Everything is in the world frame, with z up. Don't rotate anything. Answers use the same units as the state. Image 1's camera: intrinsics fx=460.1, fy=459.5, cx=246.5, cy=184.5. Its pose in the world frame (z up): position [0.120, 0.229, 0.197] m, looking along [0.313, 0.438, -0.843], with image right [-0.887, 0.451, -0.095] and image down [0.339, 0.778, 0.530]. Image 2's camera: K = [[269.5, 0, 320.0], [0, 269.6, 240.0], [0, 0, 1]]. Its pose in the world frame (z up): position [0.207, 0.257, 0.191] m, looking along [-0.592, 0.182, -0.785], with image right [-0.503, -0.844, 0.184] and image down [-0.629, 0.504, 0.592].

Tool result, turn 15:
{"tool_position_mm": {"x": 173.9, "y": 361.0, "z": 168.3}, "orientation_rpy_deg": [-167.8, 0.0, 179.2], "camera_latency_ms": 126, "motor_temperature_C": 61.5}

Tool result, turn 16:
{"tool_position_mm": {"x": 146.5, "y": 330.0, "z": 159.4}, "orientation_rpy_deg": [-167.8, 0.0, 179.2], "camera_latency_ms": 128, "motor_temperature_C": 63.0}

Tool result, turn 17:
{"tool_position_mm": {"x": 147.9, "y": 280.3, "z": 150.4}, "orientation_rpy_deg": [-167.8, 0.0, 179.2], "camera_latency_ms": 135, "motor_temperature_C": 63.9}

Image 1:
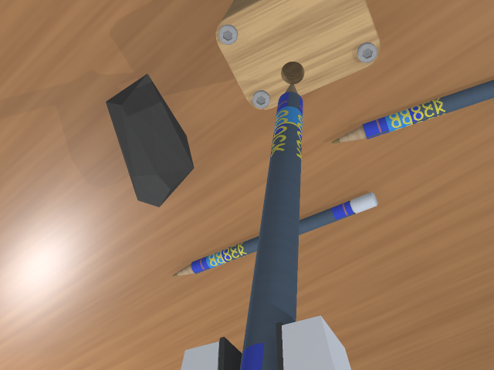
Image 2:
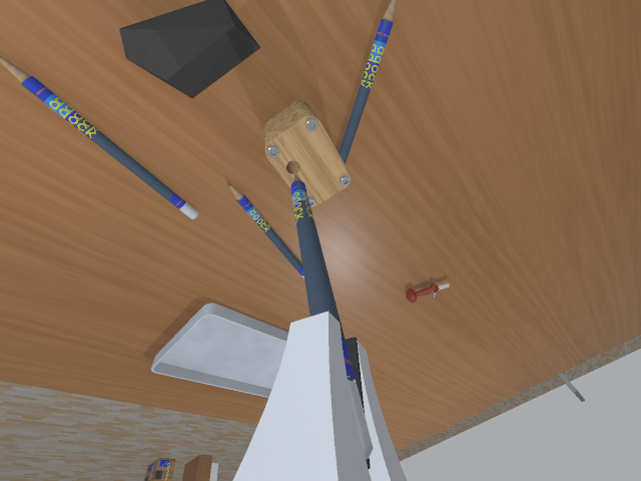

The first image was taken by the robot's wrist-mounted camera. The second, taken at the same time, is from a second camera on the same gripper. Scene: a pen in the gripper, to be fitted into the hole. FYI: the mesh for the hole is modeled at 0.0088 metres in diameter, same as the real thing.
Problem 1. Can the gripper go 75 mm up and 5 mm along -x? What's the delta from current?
{"x": -5.0, "y": 0.0, "z": 75.0}
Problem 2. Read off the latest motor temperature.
63.9 C
